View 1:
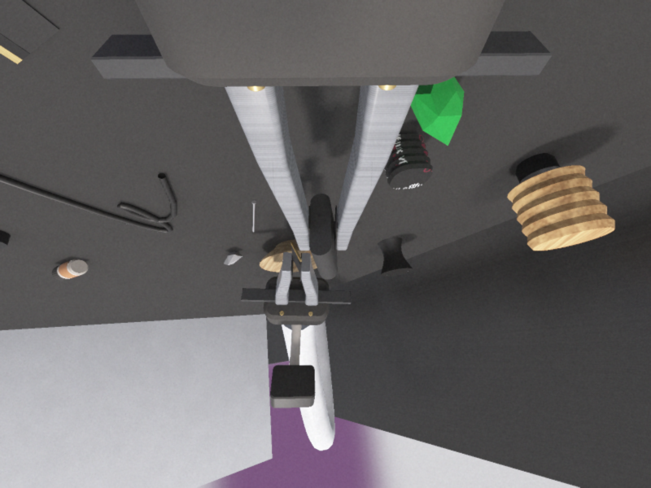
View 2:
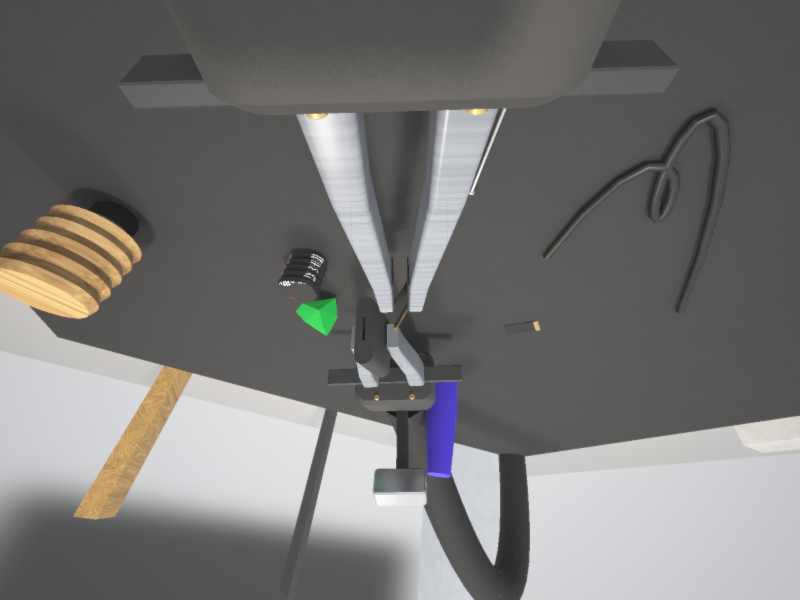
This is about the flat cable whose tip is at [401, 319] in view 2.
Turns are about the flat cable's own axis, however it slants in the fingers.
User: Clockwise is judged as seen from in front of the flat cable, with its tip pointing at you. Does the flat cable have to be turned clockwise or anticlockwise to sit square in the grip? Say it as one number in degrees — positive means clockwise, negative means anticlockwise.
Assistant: 28
